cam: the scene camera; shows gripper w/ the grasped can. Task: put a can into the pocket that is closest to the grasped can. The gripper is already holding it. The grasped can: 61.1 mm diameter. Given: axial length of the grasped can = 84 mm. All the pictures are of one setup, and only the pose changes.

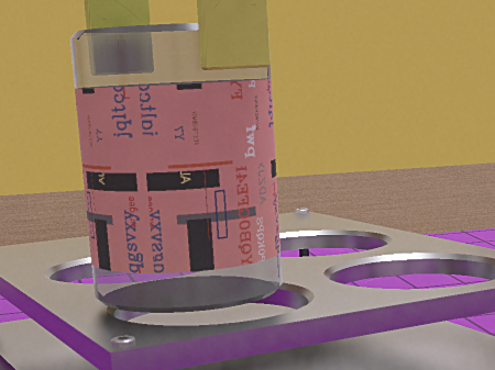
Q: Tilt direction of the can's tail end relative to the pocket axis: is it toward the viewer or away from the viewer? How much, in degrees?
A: 0°

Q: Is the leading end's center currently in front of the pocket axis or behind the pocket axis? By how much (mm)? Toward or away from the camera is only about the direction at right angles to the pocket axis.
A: 4.5 mm behind
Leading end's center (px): [189, 292]
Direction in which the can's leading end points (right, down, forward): [0.05, 0.97, 0.24]

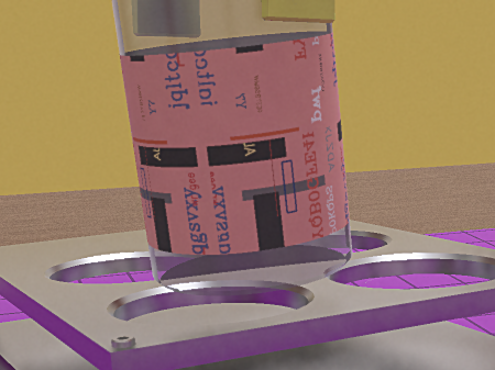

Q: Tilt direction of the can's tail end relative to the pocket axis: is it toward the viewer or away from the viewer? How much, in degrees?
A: 4° toward

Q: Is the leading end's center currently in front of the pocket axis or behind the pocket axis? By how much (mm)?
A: 18.8 mm in front
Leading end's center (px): [253, 268]
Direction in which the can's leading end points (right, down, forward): [0.10, 0.95, 0.31]

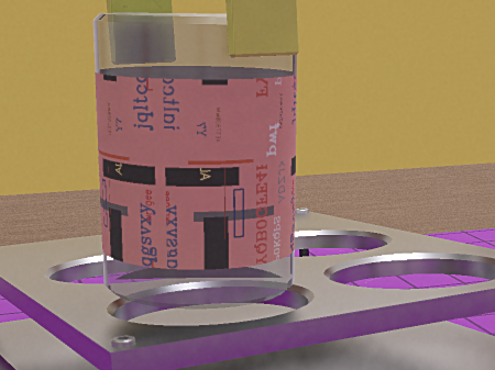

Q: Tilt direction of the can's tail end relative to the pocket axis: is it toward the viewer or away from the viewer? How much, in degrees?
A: 4° toward
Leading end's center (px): [199, 284]
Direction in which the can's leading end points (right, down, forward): [-0.02, 0.96, 0.30]

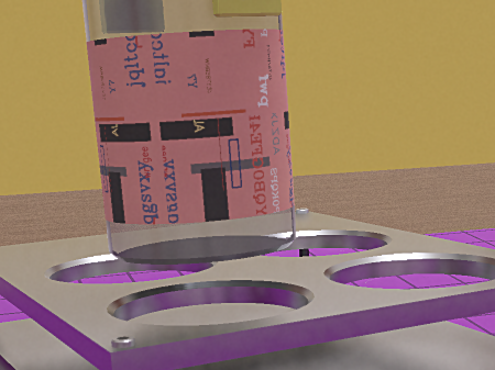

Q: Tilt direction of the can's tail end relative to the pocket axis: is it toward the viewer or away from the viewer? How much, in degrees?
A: 1° away

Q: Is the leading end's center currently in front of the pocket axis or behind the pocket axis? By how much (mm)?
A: 6.2 mm behind
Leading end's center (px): [203, 248]
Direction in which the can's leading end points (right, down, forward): [0.06, 0.97, 0.23]

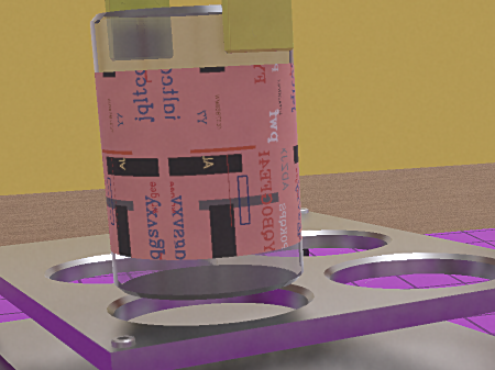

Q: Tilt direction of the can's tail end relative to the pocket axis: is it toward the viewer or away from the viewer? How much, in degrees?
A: 0°

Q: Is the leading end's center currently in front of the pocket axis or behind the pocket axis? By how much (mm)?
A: 0.0 mm
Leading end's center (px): [209, 280]
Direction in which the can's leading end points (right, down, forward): [0.05, 0.97, 0.24]

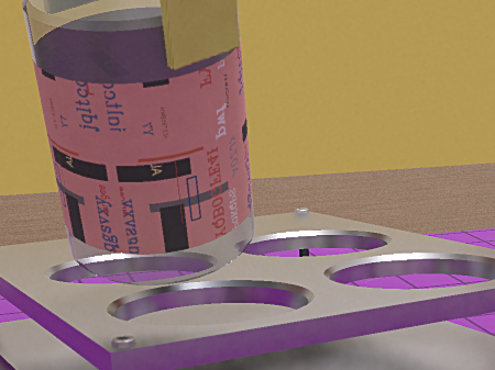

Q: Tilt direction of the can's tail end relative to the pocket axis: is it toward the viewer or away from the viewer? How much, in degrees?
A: 22° toward

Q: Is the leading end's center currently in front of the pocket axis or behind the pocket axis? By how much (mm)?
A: 13.7 mm behind
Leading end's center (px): [163, 238]
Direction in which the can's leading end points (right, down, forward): [0.04, 0.81, 0.59]

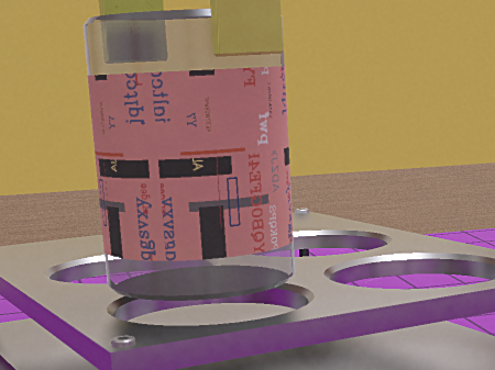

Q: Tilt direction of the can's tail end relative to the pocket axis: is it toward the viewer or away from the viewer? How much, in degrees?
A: 0°

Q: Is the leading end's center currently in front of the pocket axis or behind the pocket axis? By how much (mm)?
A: 3.4 mm behind
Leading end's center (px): [202, 281]
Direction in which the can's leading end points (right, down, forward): [0.05, 0.97, 0.24]

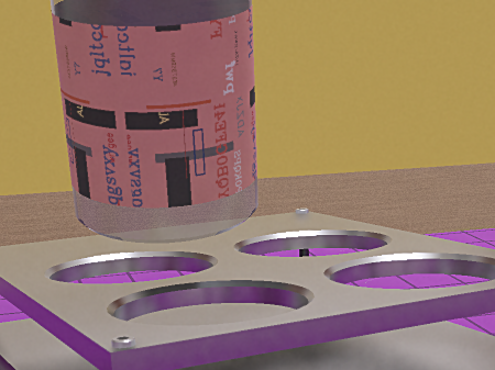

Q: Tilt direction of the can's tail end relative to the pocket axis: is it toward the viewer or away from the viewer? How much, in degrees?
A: 14° toward

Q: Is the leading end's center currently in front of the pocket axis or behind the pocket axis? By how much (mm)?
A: 20.6 mm behind
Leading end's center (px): [167, 209]
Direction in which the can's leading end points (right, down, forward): [0.01, 0.88, 0.47]
